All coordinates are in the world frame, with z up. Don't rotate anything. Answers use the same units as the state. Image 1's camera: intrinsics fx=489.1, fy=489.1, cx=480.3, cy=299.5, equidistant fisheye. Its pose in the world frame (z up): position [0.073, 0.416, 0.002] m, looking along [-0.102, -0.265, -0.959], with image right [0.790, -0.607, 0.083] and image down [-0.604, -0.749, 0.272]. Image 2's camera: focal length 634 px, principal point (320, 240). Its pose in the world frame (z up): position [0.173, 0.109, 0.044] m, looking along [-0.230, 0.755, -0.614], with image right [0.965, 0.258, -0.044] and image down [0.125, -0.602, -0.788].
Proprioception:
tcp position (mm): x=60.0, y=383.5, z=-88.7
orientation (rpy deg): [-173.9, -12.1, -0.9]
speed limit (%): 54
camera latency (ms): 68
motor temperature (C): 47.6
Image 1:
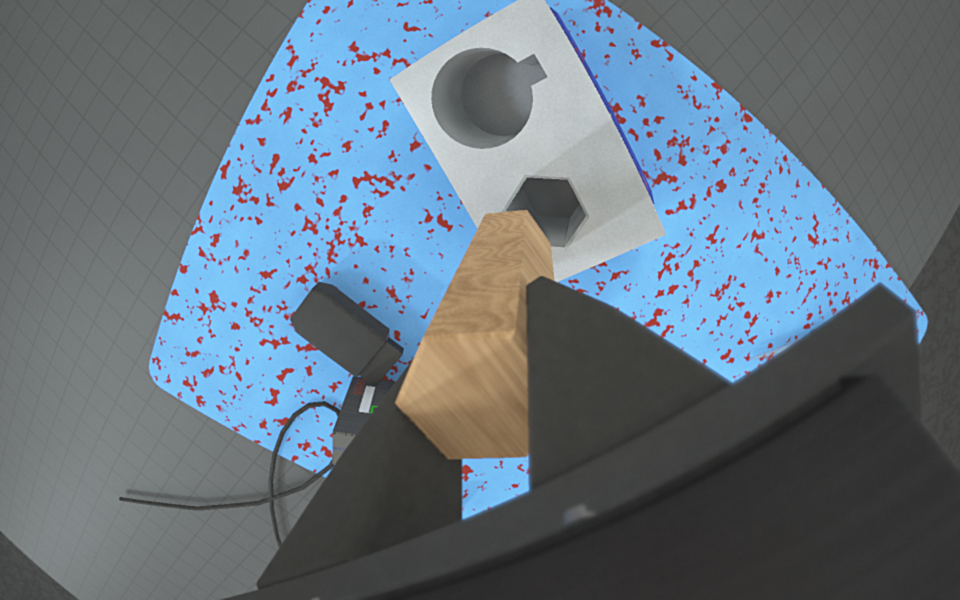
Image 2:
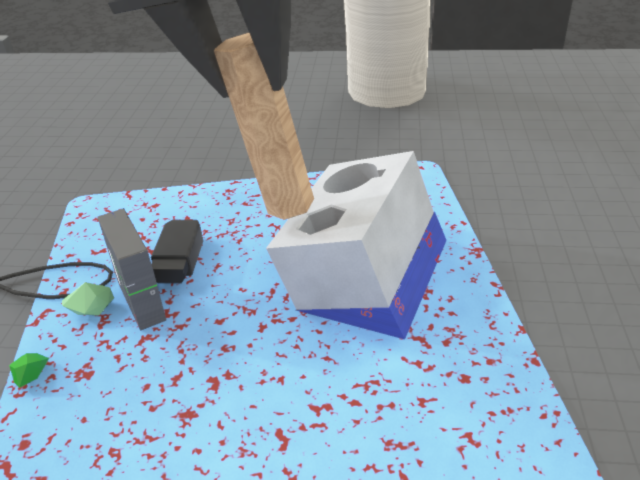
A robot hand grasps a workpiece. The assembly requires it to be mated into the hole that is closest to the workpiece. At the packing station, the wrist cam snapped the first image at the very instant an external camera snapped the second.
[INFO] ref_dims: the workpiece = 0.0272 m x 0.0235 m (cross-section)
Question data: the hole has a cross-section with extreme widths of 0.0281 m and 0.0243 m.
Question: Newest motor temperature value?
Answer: 47.6 C
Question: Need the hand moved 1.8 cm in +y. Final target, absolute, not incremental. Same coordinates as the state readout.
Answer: x=60.0, y=401.5, z=-88.7
